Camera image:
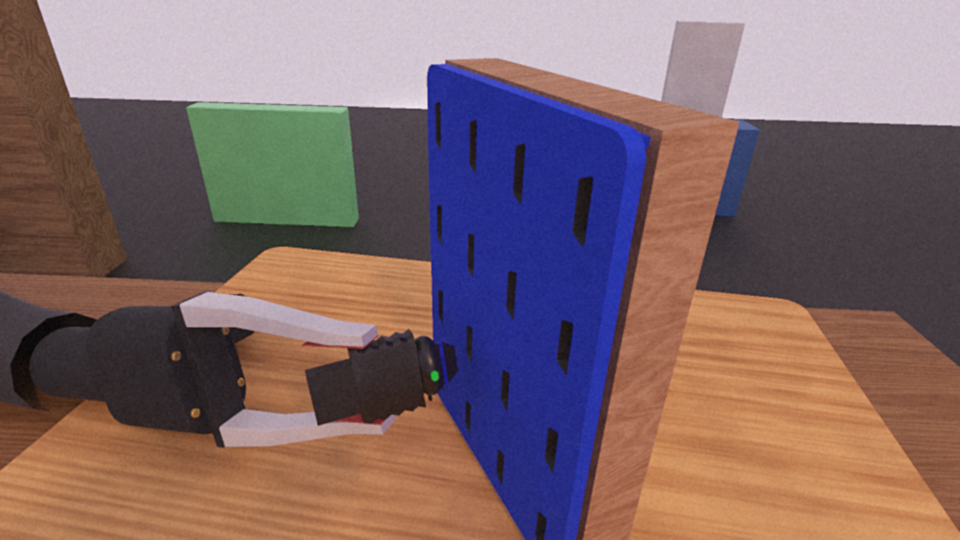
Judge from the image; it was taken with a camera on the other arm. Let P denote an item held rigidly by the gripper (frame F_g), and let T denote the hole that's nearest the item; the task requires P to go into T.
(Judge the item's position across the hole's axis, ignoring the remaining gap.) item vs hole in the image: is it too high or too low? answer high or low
low
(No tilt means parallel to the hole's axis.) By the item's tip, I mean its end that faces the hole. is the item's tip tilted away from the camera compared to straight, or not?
no
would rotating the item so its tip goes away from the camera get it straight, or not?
yes
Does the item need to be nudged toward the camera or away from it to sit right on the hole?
Away from it
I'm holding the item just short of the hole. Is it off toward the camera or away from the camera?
It's off toward the camera.
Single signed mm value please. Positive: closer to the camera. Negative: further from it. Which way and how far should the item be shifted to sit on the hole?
-4.2
